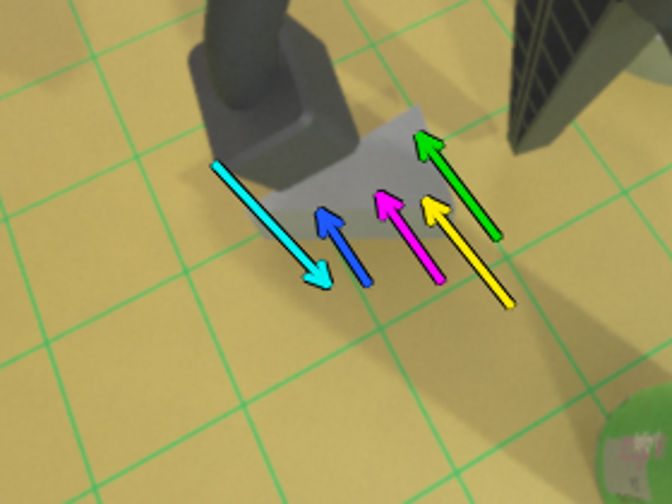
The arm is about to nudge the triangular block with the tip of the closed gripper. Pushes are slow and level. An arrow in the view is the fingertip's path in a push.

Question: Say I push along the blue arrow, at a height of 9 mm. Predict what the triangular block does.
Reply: It slides, and turns clockwise by about 35° (seen from above).
